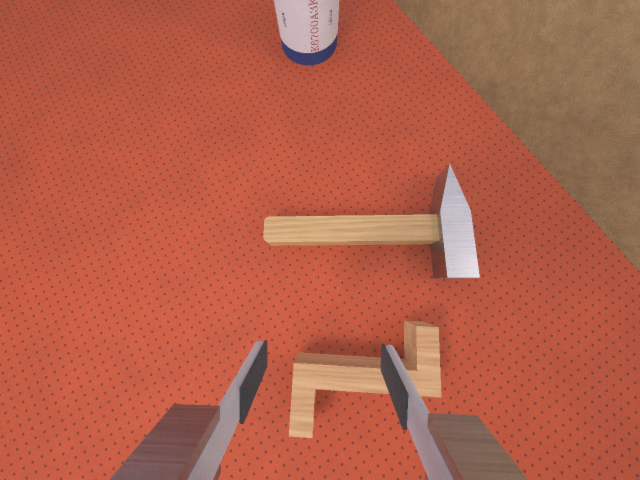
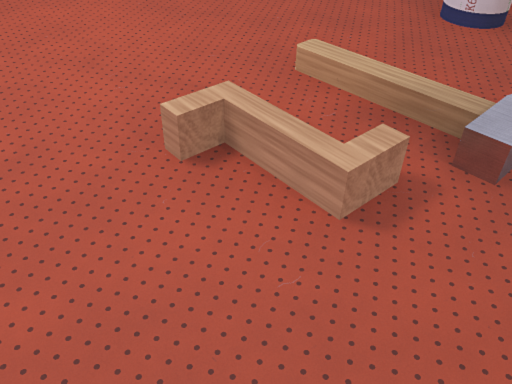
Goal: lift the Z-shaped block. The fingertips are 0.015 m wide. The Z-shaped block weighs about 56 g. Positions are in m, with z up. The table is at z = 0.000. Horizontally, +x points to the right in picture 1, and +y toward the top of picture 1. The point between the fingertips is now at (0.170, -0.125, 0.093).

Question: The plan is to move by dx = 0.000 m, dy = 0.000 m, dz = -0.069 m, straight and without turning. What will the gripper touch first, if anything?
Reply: Nothing
